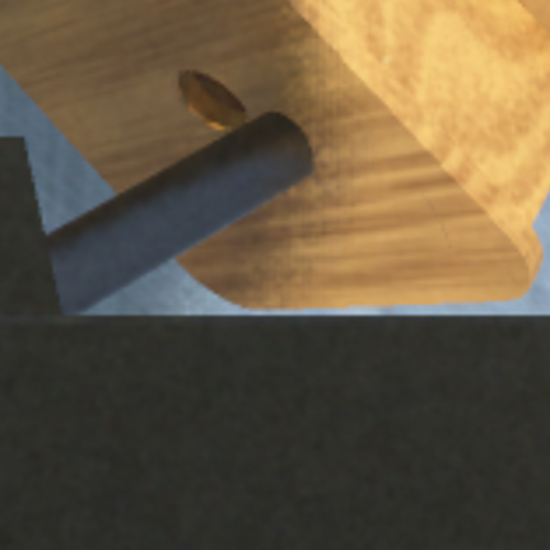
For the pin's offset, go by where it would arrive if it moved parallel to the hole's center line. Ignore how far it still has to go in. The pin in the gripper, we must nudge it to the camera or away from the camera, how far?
Away from the camera, 5.4 mm.
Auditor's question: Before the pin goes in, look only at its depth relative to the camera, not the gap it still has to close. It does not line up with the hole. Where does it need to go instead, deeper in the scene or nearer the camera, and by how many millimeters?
Deeper in the scene, 5.4 mm
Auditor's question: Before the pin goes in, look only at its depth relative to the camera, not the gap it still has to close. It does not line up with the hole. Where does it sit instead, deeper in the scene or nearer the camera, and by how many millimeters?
Nearer the camera, 5.4 mm
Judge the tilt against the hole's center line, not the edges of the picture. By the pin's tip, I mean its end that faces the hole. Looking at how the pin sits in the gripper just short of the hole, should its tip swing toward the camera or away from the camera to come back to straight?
Its tip should swing 10° toward the camera.
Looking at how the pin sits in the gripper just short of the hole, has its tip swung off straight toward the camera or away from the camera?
Its tip has swung 10° away from the camera.
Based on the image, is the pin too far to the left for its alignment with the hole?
No
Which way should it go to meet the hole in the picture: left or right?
Left
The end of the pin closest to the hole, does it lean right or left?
It leans right.
